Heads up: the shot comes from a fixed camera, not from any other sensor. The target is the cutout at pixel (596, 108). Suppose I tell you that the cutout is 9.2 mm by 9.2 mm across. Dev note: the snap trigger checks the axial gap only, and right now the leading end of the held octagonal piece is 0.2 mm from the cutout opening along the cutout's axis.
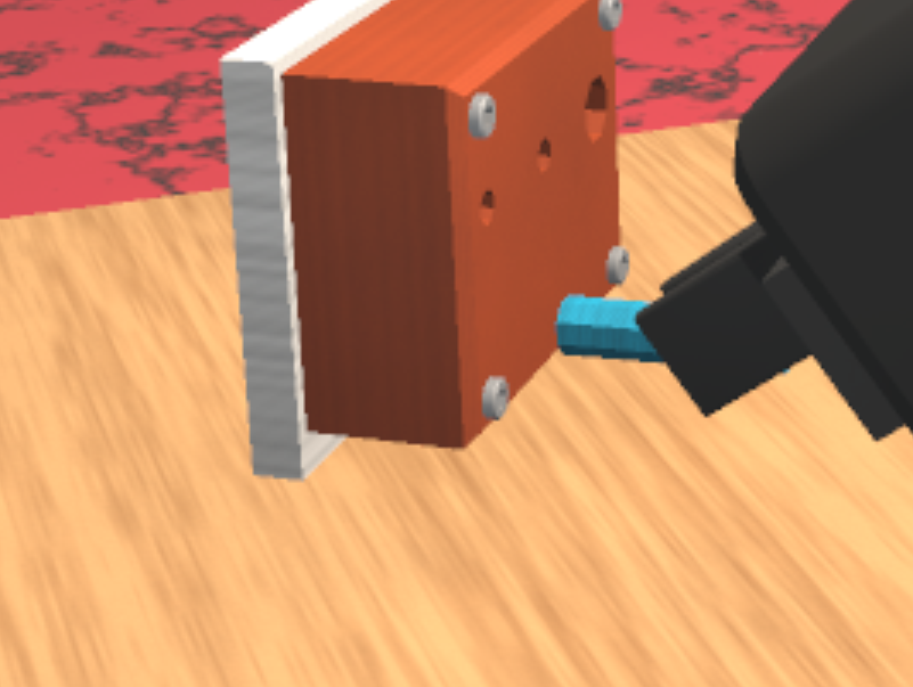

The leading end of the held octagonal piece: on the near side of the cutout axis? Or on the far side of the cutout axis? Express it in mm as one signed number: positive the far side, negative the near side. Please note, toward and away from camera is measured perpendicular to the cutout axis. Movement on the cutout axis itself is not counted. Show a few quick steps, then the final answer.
Tip at x=566, y=324, cutout at x=596, y=108
Gap along the axis ≈ 0.2 mm
Pushed straight in, it lands at x=564, y=324
Its miss has a component of 11.9 px to the near side
Scale that way ≈ 2.23 px/mm
Offset = 11.9 / 2.23 = 5.3 mm
Answer: -5.3

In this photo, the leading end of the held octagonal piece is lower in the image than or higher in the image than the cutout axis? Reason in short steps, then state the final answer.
Tip at x=566, y=324, cutout at x=596, y=108
Gap along the axis ≈ 0.2 mm
Pushed straight in, it lands at x=564, y=324
Its miss has a component of 218.2 px toward the bottom of the picture
Scale that way ≈ 6.86 px/mm
Offset = 218.2 / 6.86 = 31.8 mm
Answer: Lower

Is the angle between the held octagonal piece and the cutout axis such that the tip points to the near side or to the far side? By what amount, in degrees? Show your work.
If it were straight, the held octagonal piece would be seen about 71° from end-on
It's seen about 71° from end-on
Its back end leans 71 - 71 = 0°
Answer: 0°
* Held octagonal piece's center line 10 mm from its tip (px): x=631, y=330
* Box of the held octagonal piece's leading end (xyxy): [556, 296, 575, 353]
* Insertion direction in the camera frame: [-0.96, -0.08, 0.28]
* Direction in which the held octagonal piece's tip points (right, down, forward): [-0.96, -0.07, 0.28]
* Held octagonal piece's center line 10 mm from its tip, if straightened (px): x=631, y=331
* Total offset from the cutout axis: 32.3 mm
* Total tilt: 1°
